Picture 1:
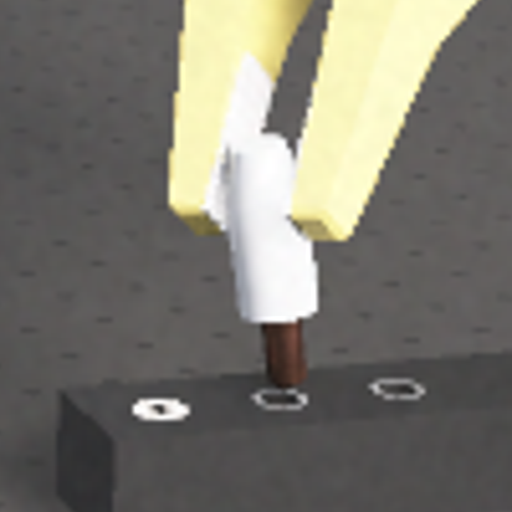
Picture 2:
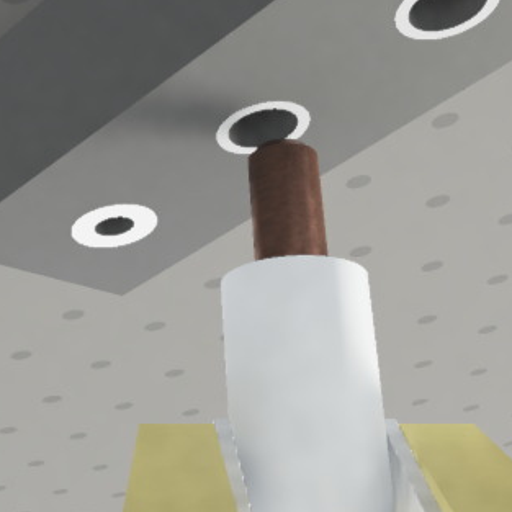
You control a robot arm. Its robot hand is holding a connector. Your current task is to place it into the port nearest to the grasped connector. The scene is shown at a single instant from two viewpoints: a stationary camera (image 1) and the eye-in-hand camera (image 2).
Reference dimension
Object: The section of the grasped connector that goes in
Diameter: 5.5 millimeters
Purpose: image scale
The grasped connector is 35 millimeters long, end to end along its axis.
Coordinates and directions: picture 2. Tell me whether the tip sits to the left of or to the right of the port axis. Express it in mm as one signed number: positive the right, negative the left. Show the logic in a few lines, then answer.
Tip at x=281, y=148, port at x=263, y=128
Gap along the axis ≈ 2.4 mm
Pushed straight in, it lands at x=274, y=124
Its miss has a component of 12.5 px to the right
Scale that way ≈ 12.57 px/mm
Offset = 12.5 / 12.57 = 1.0 mm
Final answer: +1.0

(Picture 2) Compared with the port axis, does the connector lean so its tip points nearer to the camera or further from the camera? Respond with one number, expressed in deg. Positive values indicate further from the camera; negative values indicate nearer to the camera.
-4
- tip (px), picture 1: x=288, y=383
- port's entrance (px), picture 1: x=280, y=399
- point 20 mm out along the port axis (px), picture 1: x=288, y=260
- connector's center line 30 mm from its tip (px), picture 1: x=262, y=176
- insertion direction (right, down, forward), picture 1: [-0.05, 0.91, 0.41]
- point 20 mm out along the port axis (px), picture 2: x=325, y=360
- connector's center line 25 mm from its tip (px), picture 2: x=310, y=471
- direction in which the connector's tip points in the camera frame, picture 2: [0.00, -0.89, 0.46]
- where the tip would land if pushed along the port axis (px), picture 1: x=287, y=399

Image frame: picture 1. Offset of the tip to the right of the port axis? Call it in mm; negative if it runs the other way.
+1.0

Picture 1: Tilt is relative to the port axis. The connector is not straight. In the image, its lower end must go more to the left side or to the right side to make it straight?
left
